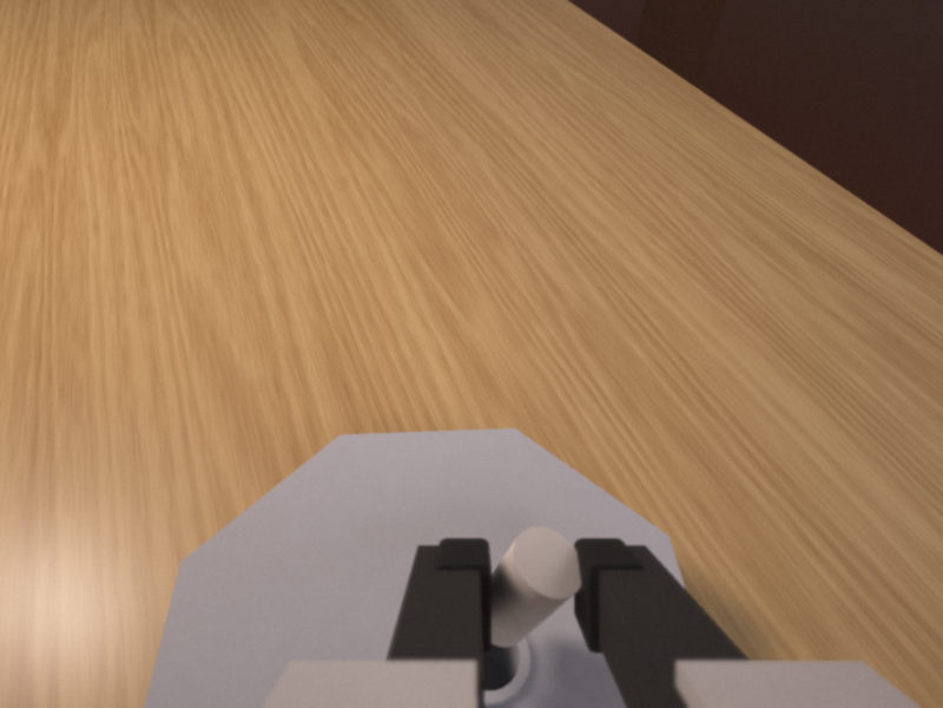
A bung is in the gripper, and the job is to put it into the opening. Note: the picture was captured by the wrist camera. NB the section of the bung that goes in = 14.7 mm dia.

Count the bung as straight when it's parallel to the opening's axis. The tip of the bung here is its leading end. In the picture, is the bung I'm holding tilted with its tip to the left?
Yes

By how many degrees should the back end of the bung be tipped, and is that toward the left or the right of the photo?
16.4°, toward the left.

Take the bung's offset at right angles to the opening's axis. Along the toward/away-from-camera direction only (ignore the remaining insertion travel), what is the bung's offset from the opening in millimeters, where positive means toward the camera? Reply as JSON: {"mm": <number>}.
{"mm": -4.7}

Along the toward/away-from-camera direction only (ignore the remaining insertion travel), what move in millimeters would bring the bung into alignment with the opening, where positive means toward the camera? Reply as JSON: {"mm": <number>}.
{"mm": 4.7}

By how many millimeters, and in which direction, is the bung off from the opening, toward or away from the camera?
4.7 mm away from the camera

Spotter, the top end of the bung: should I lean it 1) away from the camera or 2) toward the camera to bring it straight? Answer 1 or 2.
2

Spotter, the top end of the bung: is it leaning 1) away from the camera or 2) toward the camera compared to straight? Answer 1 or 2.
1

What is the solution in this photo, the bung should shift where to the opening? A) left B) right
A

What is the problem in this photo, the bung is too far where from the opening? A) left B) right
B
